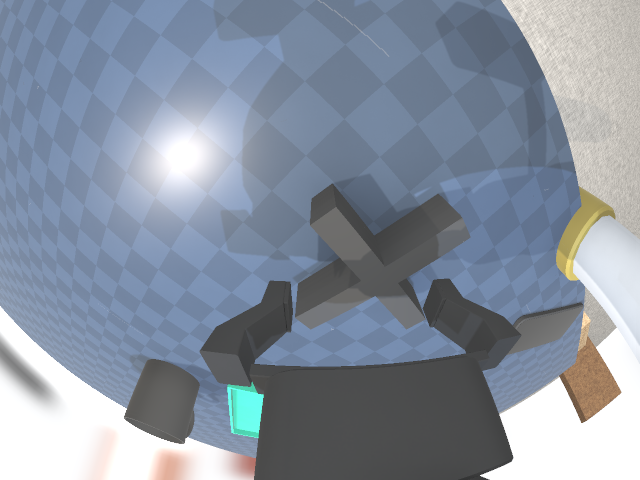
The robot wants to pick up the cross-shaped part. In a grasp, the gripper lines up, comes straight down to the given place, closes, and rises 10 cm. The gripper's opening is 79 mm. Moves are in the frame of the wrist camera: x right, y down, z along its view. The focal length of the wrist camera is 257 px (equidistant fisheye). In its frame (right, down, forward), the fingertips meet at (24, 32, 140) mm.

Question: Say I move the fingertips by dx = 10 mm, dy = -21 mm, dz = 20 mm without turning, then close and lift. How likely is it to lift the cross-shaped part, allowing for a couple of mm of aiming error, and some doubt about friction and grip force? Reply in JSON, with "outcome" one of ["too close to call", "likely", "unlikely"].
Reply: {"outcome": "likely"}

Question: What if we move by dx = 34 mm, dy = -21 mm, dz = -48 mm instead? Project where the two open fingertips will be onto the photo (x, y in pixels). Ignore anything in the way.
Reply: (371, 270) and (528, 265)

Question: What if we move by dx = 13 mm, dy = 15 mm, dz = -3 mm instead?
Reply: (315, 324) and (447, 317)

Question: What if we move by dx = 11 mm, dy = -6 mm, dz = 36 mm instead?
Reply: (313, 277) and (422, 275)

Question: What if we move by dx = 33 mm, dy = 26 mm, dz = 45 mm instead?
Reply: (343, 317) and (440, 312)

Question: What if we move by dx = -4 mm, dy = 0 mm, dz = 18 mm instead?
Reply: (288, 290) and (410, 289)

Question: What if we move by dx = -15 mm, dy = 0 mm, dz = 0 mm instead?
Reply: (265, 296) and (404, 295)
